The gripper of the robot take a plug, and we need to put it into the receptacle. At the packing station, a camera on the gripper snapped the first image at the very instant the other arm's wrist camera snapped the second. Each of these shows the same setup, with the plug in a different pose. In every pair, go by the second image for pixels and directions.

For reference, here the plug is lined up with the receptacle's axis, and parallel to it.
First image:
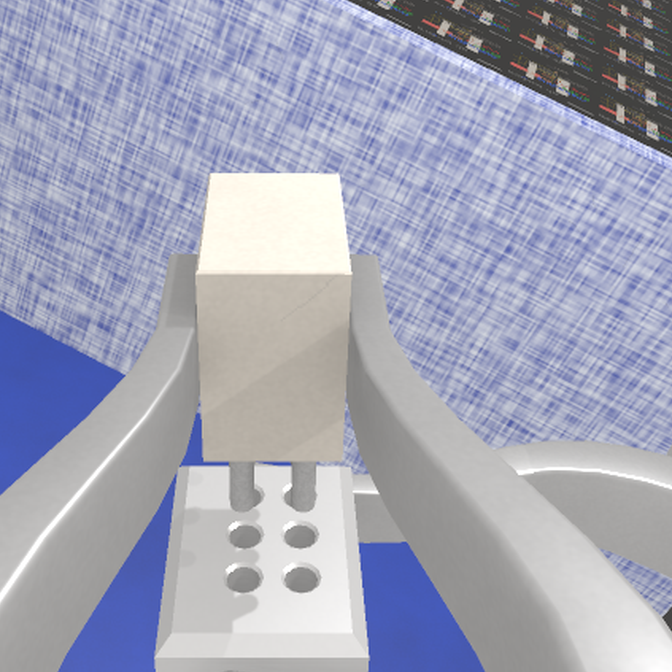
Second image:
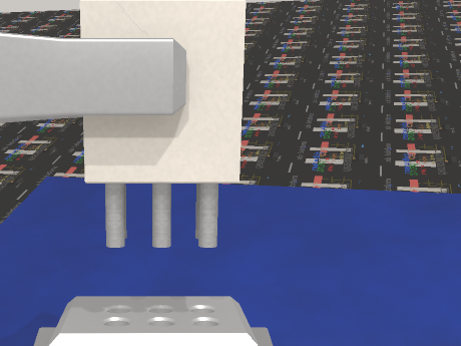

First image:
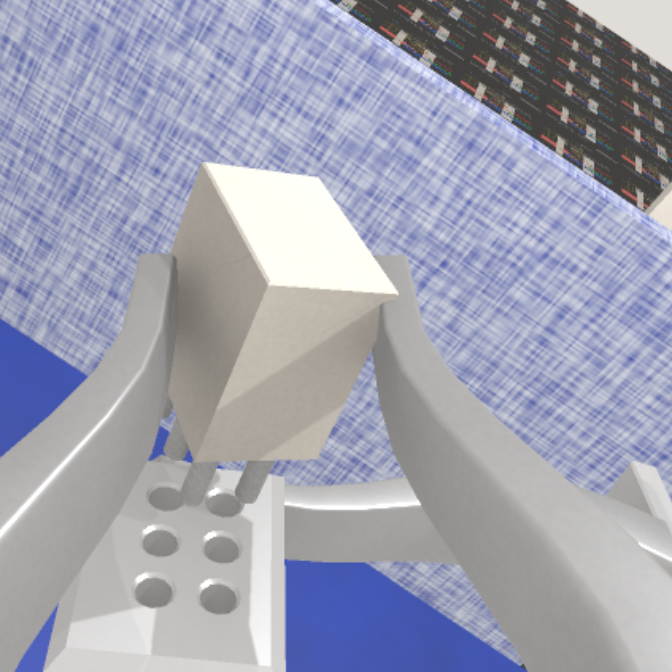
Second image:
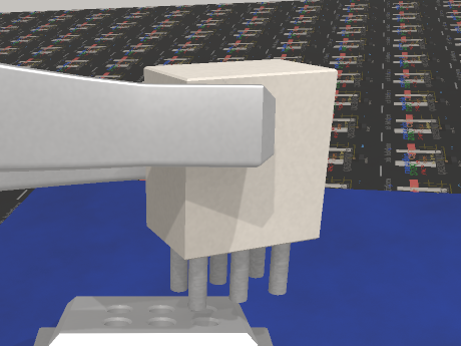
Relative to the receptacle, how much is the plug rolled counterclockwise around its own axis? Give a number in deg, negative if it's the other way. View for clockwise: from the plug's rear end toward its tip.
21
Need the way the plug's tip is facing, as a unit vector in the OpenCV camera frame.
[0.01, 0.89, 0.45]

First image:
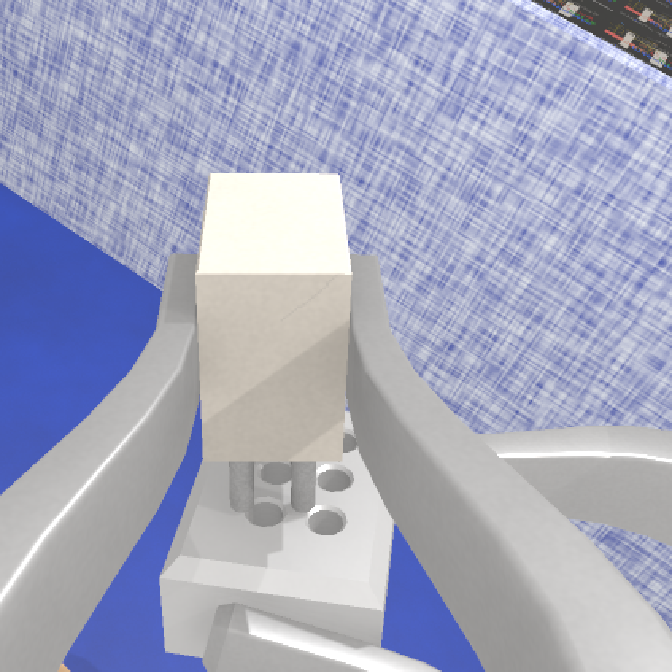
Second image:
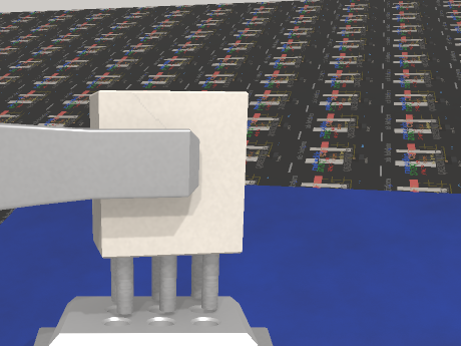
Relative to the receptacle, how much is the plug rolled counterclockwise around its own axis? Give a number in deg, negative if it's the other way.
10
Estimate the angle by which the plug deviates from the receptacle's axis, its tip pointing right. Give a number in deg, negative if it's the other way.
0
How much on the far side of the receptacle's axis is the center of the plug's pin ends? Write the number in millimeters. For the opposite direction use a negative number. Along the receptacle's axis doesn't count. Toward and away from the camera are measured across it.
5
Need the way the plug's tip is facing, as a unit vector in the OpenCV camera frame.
[0.00, 0.96, 0.27]

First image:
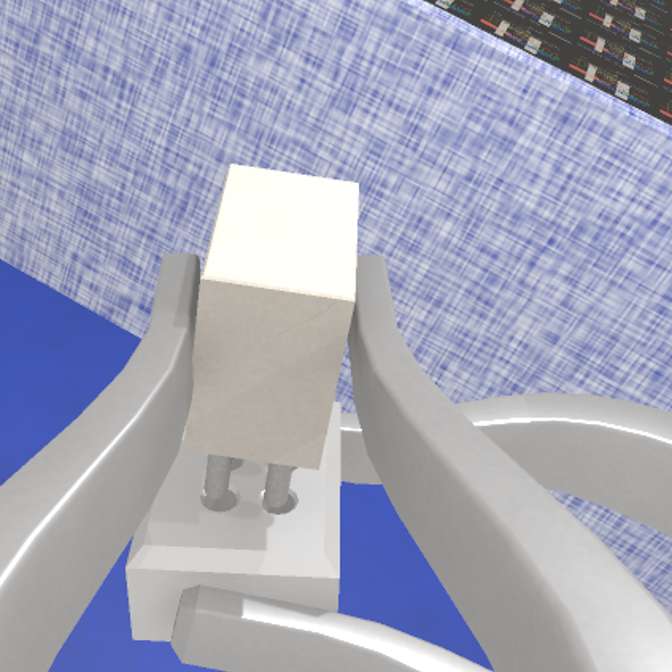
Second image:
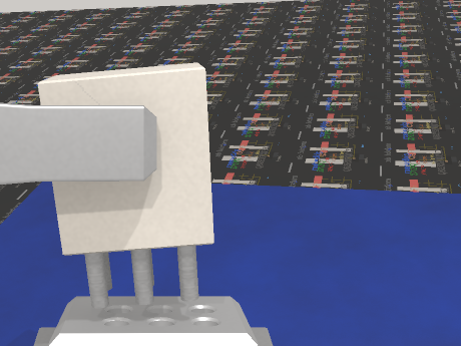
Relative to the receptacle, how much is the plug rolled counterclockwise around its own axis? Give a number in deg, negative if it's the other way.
-1
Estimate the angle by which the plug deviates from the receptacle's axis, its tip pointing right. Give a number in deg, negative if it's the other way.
5
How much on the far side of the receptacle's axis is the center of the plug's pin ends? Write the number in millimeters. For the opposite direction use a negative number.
0
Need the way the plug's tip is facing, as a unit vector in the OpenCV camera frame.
[0.08, 0.92, 0.39]

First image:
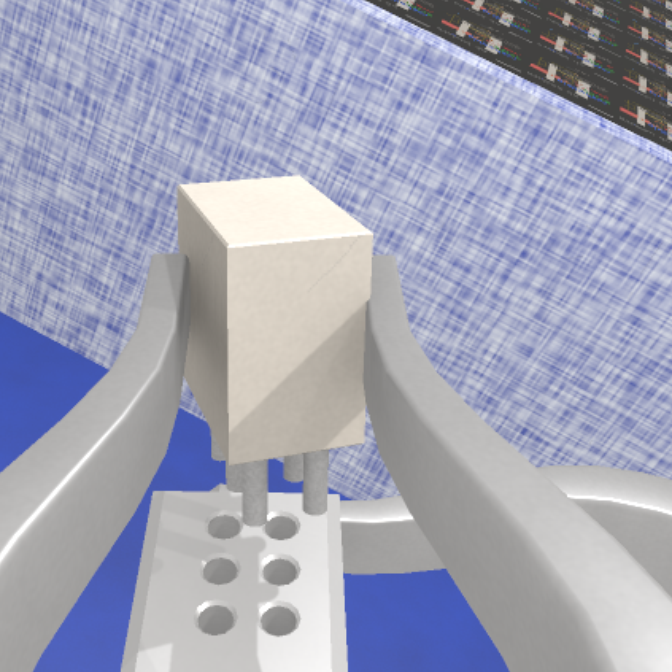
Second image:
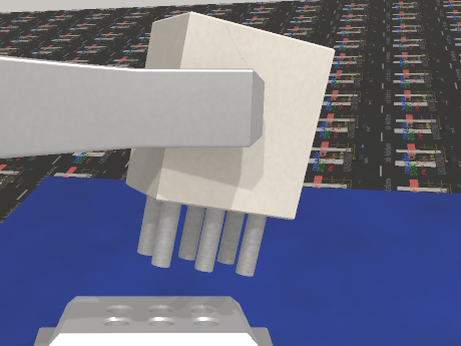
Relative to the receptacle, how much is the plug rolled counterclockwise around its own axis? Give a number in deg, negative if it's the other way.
19
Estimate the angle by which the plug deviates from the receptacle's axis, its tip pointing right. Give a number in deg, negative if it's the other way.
-10
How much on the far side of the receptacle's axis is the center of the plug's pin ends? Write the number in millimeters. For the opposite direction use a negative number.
-2
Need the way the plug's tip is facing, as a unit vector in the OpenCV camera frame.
[-0.18, 0.95, 0.27]
